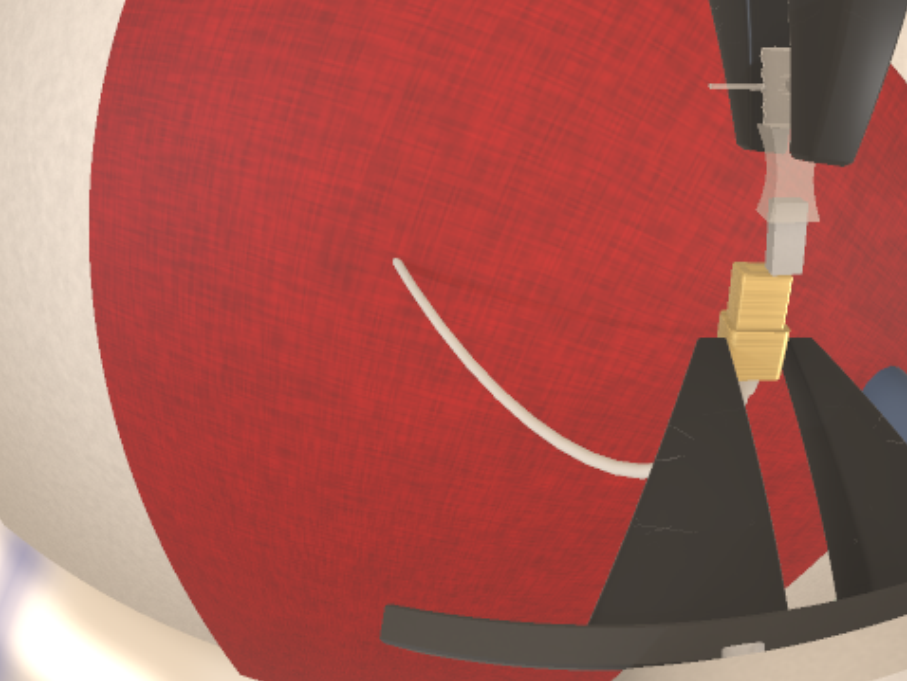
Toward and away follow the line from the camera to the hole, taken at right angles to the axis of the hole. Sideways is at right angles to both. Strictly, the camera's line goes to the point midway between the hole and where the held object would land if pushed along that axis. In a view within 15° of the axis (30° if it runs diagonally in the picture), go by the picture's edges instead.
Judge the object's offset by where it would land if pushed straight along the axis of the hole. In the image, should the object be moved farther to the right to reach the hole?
No
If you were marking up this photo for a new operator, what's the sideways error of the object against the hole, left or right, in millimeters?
Right, 4.3 mm
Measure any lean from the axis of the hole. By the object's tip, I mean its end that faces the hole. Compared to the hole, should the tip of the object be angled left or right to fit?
Left.
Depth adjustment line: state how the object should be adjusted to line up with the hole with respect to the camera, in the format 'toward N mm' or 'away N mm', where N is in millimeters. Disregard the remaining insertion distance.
away 6.6 mm
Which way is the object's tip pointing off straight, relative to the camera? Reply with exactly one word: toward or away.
away
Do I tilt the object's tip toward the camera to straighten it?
Yes.
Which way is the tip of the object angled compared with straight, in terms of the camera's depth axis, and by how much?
Away from the camera, 7°
